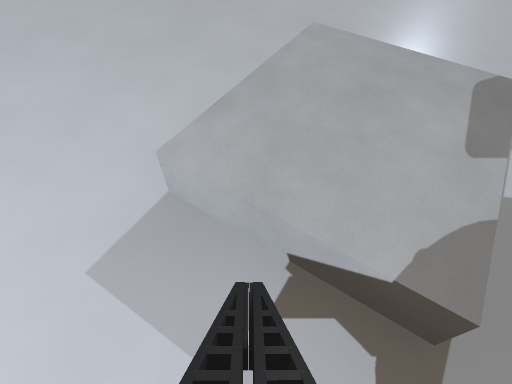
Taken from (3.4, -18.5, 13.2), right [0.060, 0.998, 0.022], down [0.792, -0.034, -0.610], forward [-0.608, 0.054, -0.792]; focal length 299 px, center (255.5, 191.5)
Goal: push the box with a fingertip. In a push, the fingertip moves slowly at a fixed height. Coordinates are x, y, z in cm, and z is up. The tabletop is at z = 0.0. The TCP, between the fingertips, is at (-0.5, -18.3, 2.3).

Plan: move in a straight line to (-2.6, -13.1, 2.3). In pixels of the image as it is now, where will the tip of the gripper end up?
(369, 234)

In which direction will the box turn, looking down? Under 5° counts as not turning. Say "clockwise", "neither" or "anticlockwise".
anticlockwise

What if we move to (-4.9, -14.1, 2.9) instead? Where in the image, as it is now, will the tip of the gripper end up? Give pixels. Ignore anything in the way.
(336, 183)

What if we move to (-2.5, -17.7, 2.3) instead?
(260, 240)
